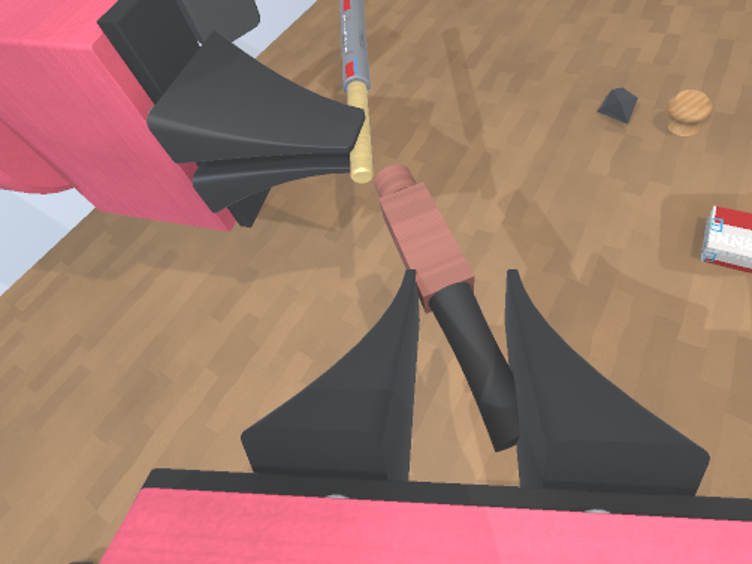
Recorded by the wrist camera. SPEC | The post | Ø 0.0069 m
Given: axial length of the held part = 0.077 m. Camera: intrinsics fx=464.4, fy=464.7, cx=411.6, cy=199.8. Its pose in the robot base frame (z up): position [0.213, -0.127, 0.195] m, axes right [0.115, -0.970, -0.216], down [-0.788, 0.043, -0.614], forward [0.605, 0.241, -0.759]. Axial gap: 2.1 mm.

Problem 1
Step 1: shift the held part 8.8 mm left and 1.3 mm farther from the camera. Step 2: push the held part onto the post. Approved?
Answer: Not yet. Tilt the held part's tail end 15 degrees left, pivoting on its leading end. Then make that move, and guide it straight on.
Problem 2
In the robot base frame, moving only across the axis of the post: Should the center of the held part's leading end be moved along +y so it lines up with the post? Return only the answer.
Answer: yes
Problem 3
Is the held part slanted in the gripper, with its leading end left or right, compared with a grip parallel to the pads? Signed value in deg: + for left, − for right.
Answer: 25
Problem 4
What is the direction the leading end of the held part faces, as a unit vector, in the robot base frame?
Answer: [0.88, 0.47, 0.09]
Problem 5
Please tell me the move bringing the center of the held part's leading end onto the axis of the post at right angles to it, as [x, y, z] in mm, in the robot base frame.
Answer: [-2.0, 8.7, 0.7]
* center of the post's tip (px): (362, 177)
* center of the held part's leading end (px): (391, 177)
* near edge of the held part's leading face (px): (391, 164)
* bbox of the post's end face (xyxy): [353, 171, 371, 183]
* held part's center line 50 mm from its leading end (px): (463, 324)
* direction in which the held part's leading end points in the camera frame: [-0.37, -0.73, 0.58]
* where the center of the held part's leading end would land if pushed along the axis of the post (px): (391, 172)
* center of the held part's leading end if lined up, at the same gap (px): (362, 182)
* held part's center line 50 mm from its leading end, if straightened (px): (409, 339)
